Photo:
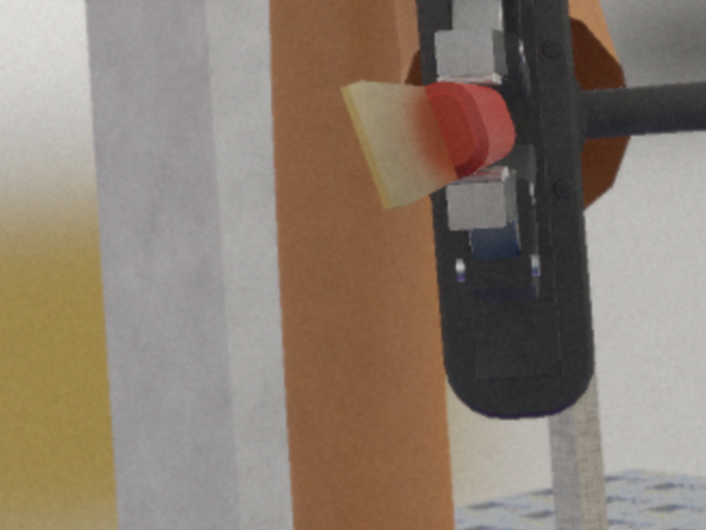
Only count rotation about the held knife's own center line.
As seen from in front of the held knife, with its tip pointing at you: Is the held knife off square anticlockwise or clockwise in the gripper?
Anticlockwise

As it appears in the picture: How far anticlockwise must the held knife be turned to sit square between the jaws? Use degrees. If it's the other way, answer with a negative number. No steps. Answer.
-15.7

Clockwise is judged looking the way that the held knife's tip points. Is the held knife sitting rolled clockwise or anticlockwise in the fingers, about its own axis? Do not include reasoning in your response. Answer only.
Clockwise

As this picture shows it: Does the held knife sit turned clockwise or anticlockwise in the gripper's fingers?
Anticlockwise
